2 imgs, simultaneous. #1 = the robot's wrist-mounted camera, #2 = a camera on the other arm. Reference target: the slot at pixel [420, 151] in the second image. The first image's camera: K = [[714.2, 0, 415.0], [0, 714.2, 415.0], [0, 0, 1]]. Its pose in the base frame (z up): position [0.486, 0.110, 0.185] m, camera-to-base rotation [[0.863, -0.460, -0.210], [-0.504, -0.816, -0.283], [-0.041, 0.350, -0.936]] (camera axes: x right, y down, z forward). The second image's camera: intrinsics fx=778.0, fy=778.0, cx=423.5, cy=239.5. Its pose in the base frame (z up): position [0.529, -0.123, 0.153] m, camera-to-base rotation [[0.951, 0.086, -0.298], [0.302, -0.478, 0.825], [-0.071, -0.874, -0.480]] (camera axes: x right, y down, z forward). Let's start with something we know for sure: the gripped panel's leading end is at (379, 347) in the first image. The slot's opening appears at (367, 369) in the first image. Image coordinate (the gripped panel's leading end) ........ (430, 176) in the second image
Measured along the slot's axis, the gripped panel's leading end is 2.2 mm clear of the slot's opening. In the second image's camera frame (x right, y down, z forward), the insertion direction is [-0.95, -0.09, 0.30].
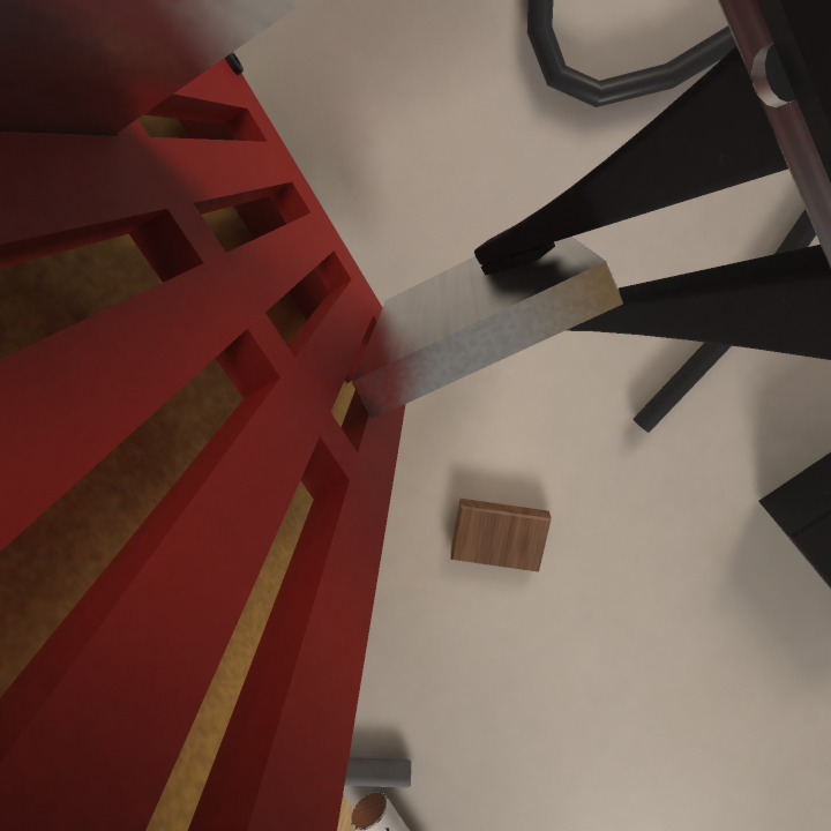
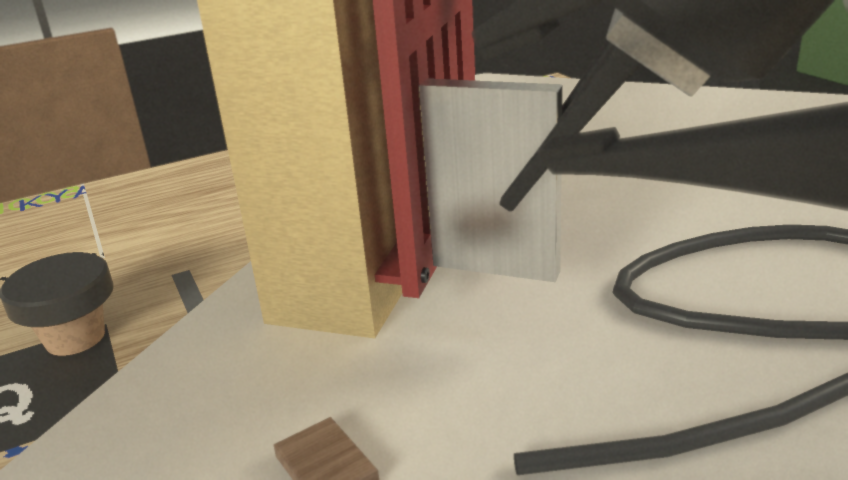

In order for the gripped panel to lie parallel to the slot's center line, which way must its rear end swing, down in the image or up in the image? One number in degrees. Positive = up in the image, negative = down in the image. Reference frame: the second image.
1

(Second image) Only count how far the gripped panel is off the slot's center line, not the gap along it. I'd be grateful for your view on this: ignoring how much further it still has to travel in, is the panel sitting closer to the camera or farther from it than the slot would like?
farther

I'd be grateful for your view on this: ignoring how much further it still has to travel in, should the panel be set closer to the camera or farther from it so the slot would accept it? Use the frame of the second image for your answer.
closer

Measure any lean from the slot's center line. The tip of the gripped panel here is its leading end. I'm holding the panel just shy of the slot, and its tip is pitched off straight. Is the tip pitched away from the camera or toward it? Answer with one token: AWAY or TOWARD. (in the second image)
AWAY

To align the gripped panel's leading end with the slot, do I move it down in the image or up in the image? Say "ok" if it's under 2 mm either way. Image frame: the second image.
Up
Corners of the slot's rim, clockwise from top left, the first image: (373, 315), (390, 342), (357, 453), (330, 411)
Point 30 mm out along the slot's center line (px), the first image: (515, 286)
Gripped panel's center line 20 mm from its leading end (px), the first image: (475, 302)
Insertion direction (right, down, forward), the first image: [-0.86, 0.46, 0.21]
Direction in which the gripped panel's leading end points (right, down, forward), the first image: [-0.89, 0.41, 0.19]
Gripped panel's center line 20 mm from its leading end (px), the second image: (491, 182)
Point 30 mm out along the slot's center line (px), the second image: (517, 157)
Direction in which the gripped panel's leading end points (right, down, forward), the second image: [-0.93, -0.11, 0.35]
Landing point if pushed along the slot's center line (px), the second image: (423, 176)
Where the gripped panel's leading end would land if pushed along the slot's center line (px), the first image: (370, 353)

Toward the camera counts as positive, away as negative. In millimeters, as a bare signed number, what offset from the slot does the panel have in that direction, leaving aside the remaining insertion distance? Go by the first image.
-8.2

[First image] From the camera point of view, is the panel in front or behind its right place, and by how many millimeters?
Behind, 8.2 mm

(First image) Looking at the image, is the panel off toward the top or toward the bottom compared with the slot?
It's off toward the top of the image.
